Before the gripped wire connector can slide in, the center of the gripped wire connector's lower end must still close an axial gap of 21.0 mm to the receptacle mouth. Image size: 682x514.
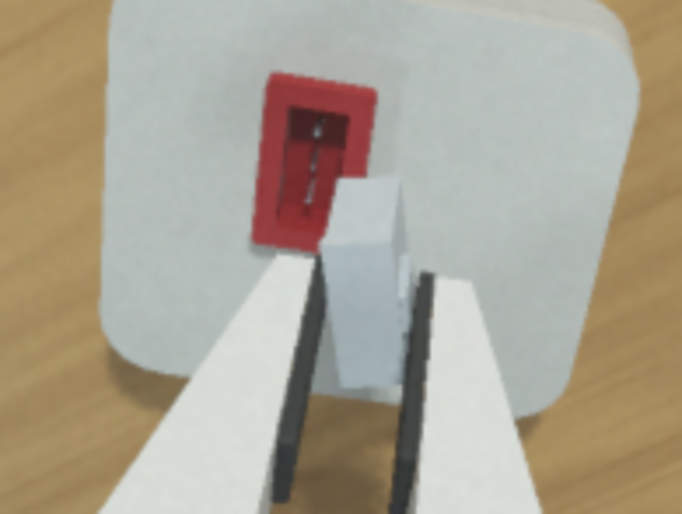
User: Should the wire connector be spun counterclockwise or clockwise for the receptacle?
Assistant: Clockwise
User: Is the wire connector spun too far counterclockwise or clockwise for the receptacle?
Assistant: Counterclockwise
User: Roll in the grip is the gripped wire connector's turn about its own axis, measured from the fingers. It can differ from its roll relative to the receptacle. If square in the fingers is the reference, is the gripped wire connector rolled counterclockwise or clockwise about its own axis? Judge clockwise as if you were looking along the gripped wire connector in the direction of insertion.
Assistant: counterclockwise
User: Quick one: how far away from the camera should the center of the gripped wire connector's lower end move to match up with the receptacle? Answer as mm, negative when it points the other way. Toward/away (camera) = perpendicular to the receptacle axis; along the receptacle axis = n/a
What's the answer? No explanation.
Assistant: +3.1
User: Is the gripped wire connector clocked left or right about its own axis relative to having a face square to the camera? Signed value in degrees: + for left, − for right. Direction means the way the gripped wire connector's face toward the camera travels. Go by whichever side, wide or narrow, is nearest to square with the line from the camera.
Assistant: +14
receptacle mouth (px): x=311, y=172
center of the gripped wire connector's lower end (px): x=377, y=241
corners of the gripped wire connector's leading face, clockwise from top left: x=338, y=178, x=400, y=175, x=414, y=301, x=356, y=304
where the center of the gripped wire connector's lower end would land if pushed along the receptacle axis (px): x=388, y=171
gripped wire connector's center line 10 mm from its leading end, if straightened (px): x=371, y=280
